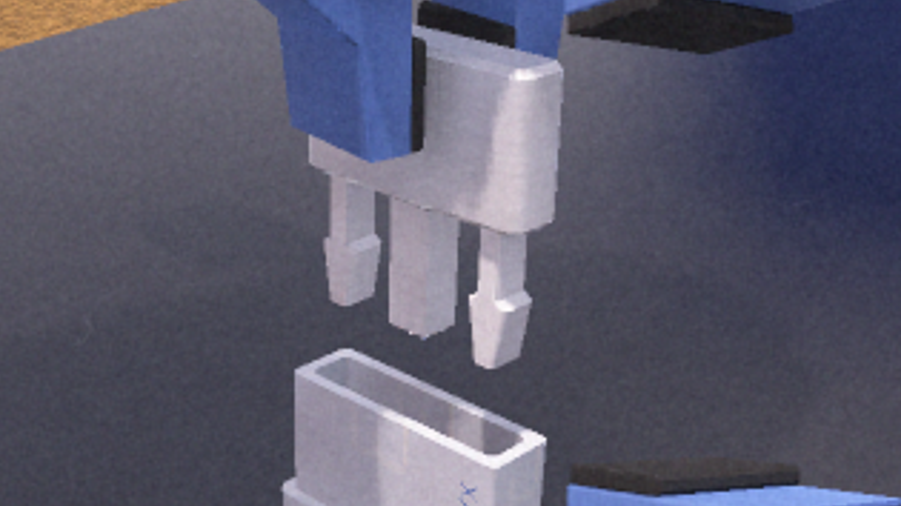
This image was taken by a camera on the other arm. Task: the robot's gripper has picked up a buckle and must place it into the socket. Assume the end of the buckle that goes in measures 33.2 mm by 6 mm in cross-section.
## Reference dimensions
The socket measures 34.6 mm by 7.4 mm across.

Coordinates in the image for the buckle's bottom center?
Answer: (421,326)

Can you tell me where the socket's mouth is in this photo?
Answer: (415,403)

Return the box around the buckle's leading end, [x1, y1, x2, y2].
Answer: [328, 287, 521, 370]

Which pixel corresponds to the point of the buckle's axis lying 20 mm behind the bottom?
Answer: (425,187)

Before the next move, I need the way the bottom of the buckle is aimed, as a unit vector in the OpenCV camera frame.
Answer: [-0.01, 0.90, 0.44]

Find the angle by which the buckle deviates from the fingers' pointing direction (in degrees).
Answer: 0.0

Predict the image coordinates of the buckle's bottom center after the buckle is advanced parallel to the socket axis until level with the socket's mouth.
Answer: (418,405)

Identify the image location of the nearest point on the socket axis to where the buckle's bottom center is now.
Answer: (417,325)

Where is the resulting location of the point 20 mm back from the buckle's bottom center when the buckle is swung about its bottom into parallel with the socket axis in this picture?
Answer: (425,187)

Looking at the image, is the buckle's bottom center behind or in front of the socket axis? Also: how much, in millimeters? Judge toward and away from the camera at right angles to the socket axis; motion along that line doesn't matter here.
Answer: 0 mm

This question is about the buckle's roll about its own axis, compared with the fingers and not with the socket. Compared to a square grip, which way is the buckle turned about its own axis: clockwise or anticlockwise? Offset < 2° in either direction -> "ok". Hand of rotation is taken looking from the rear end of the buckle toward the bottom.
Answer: Anticlockwise

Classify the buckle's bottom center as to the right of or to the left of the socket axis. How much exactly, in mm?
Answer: 1 mm right
